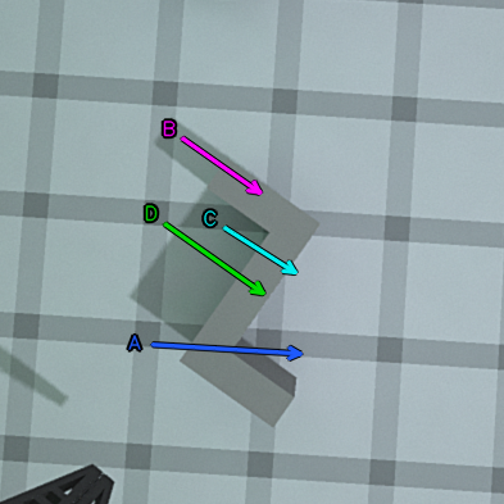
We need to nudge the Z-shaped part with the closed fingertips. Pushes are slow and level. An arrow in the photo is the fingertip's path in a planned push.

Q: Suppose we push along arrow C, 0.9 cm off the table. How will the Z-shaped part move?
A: It slides, and turns clockwise by about 30° (seen from above).
